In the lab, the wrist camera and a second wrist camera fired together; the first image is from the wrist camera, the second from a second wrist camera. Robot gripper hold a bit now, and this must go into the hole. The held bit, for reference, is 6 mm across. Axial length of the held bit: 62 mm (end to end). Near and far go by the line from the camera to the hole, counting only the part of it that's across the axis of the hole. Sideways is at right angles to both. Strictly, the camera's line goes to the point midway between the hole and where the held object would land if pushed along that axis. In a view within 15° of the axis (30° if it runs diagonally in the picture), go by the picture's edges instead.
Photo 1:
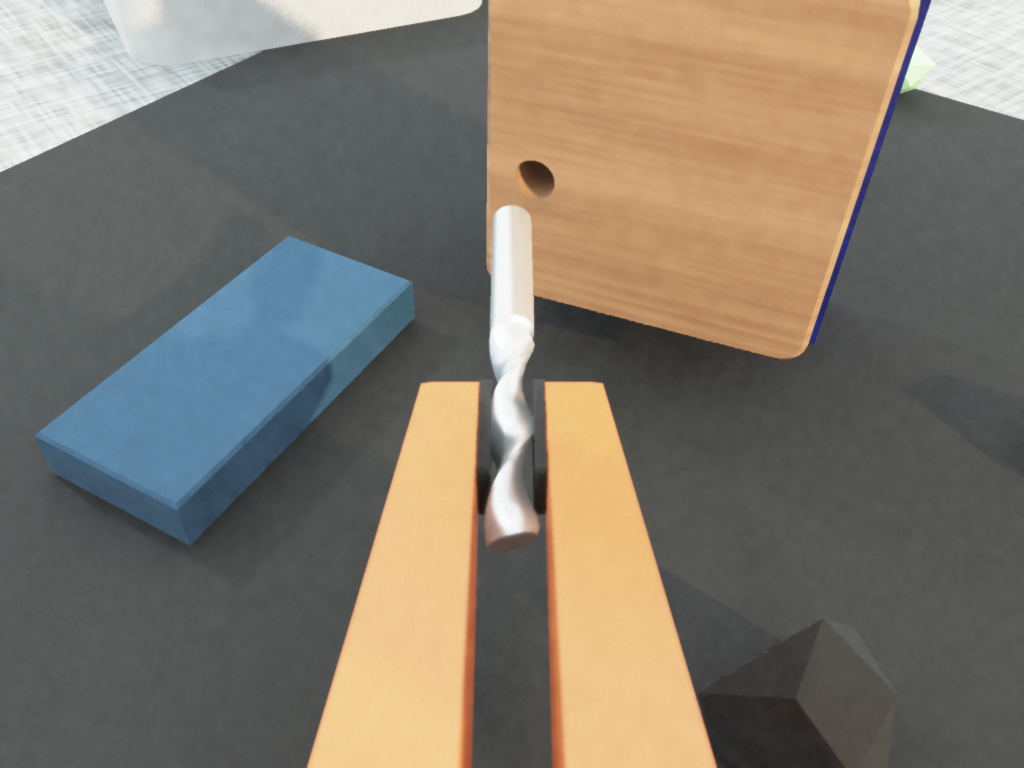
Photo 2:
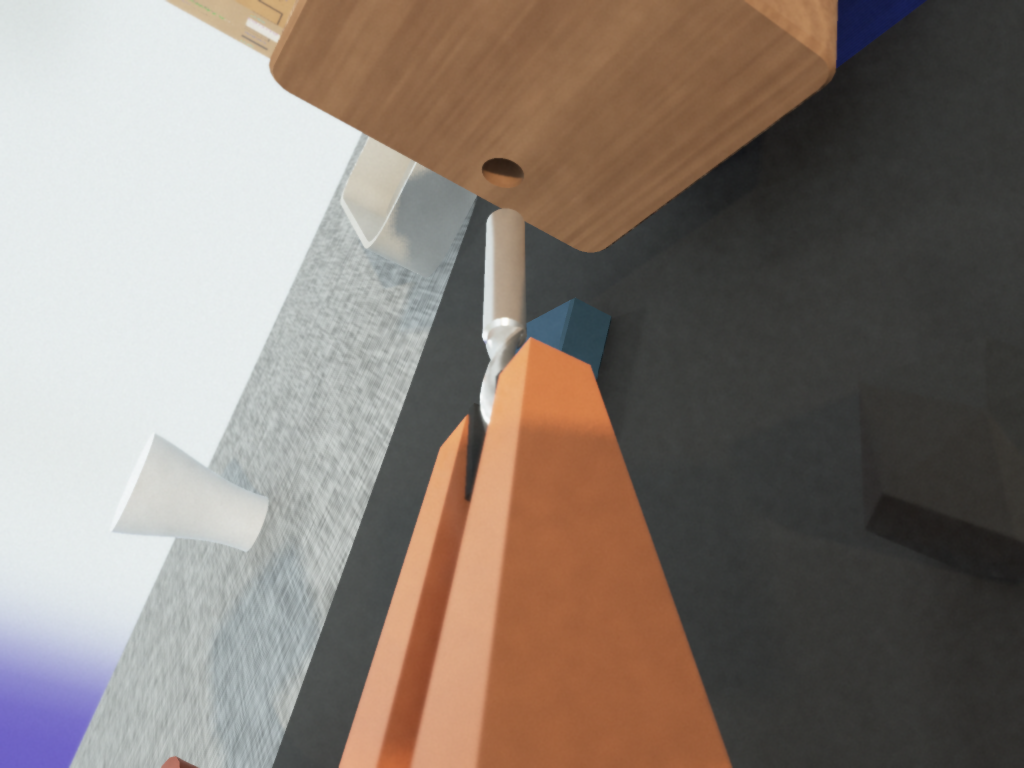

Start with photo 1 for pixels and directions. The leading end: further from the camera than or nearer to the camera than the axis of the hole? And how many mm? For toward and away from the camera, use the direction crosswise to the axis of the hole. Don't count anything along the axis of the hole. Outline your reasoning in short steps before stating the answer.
Photo 1: leading end at x=511, y=219, hole at x=534, y=179
Photo 2: leading end at x=505, y=222, hole at x=502, y=173
Let g be the gap along the axis, d the offset away from photo 1's camera, and s the offset to the right in photo 1
s ≈ 0.7 mm
In photo 1 it looks 7.0 mm out along the axis: 0.59 g + 0.81 d = 7.0
In photo 2 it looks 2.3 mm across the axis (right is positive): 0.66 d + 0.75 s = 2.3
Solving: g = 8.2 mm, d = 2.7 mm
=> further, 2.7 mm
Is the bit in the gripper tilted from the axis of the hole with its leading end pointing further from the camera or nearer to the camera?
further
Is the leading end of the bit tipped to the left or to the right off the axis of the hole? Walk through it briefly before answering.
Leading end at x=511, y=219
50 mm back along its center line: x=511, y=456
If it were straight, that would be at x=361, y=436
The difference has a component of 131.8 px to the right
At about 8.43 px/mm, that's 131.8 / 8.43 = 15.6 mm
Its tail end leans asin(15.6 / 50) = 18° that way, so its leading end points to the left
=> left
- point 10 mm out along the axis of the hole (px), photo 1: x=512, y=211
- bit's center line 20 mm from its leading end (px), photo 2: x=505, y=301
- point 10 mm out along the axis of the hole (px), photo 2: x=490, y=222
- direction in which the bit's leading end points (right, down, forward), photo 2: [0.00, -0.68, 0.73]
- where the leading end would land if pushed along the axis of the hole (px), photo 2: x=515, y=183
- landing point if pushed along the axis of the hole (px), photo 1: x=530, y=193
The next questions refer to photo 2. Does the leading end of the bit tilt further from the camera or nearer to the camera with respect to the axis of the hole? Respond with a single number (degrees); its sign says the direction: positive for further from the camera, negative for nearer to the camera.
20
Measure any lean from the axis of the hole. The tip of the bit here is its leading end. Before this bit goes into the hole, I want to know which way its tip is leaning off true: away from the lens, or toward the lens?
Away from the lens
